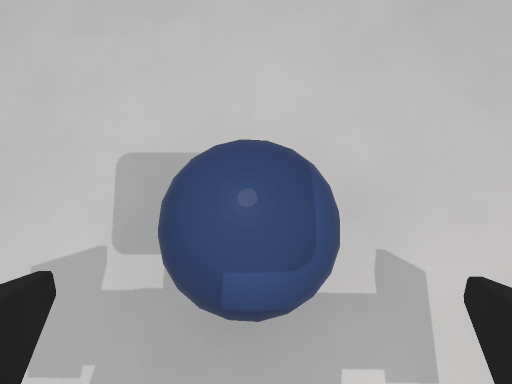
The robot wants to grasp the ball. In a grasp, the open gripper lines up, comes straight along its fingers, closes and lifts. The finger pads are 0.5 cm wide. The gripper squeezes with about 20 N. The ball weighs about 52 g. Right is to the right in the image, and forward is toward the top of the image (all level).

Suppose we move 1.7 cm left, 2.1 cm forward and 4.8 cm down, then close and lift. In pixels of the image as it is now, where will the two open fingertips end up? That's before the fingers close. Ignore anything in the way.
(72, 246) and (342, 249)

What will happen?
It's held firmly, and lifts cleanly.

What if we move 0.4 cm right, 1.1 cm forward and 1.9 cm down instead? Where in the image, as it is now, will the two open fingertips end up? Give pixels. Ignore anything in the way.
(105, 253) and (444, 257)
